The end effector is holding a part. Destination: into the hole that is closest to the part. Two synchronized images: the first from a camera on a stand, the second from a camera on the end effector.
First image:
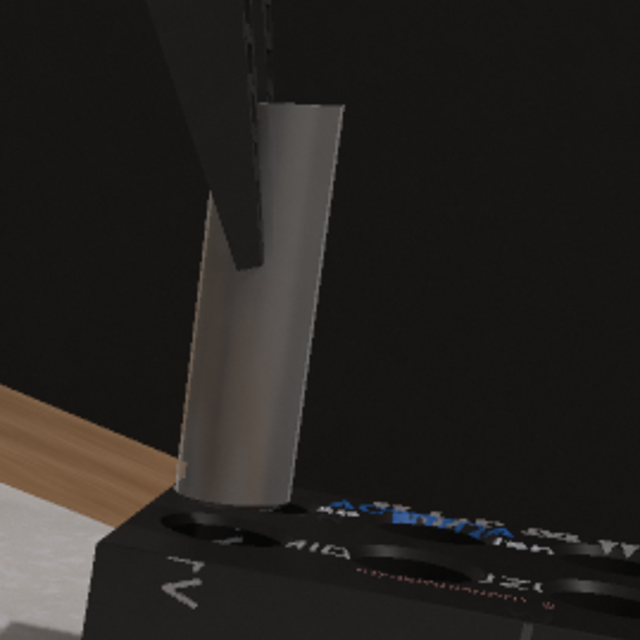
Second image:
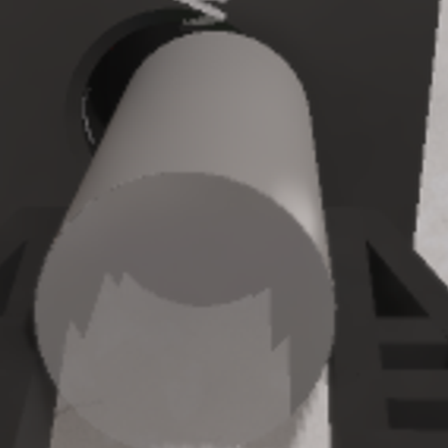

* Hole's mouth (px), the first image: (226, 529)
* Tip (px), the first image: (231, 499)
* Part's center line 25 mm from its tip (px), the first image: (249, 357)
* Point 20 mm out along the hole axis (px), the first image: (246, 419)
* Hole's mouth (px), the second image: (174, 117)
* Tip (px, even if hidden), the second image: (215, 123)
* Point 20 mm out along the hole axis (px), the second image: (163, 145)
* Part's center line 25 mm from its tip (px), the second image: (207, 176)
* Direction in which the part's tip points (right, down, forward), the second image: [-0.02, -0.22, 0.97]
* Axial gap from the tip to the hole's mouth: 0.0065 m
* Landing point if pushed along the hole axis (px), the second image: (217, 114)
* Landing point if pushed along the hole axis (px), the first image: (225, 534)
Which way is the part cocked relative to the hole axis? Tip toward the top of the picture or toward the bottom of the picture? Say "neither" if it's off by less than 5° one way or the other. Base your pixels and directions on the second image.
neither
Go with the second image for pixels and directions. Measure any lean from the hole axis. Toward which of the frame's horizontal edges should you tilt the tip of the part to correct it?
Toward the bottom edge
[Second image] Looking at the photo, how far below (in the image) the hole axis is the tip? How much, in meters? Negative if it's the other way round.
-0.0002
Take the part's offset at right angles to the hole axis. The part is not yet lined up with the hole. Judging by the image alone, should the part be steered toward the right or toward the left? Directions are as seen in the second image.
Toward the left
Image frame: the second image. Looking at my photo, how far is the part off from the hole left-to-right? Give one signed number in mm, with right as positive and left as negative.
+4.7 mm
